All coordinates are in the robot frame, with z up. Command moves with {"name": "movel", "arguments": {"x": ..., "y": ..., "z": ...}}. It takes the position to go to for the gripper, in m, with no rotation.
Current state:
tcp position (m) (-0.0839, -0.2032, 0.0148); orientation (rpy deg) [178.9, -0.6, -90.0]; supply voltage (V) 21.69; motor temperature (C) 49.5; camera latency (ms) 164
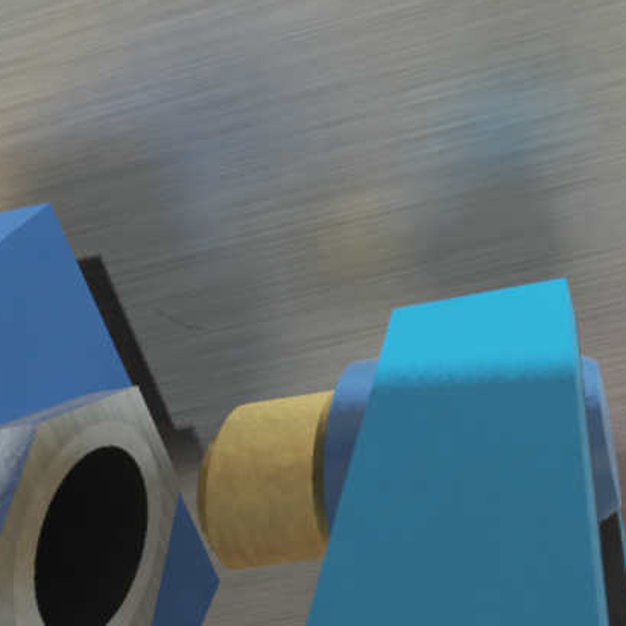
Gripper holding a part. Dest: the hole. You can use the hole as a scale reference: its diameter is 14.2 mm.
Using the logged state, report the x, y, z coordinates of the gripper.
(-0.0839, -0.2032, 0.0148)

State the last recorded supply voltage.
21.69 V
